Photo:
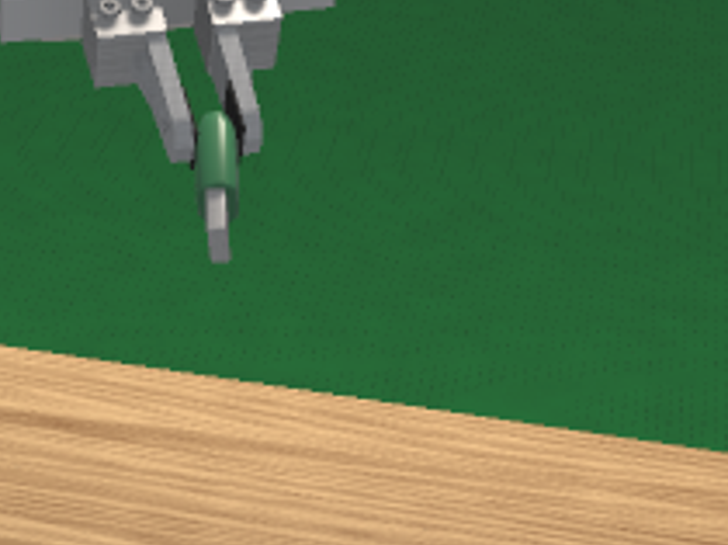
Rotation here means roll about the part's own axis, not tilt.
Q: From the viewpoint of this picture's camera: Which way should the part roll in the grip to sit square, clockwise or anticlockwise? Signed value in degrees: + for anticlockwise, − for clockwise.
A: -10
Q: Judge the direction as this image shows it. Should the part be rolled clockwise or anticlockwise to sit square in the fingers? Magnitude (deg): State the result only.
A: 10° clockwise
